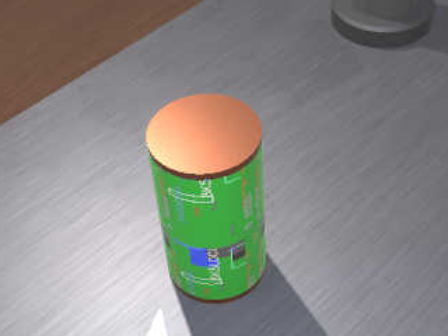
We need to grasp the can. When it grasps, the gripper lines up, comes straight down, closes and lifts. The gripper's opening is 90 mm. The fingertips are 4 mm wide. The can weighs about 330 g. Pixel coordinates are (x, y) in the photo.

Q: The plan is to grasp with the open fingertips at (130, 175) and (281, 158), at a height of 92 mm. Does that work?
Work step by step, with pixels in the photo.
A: Way in: clear.
The fingers overlap it by 30 mm from their tips.
Width at the pads: 65 mm
Once gripped, the pads press on it head-on.
Weight: about 330 g
Center of mass: (211, 203), 2 mm horizontally from the middle of where it's gripped
The pads can hold that.
Answer: Yes
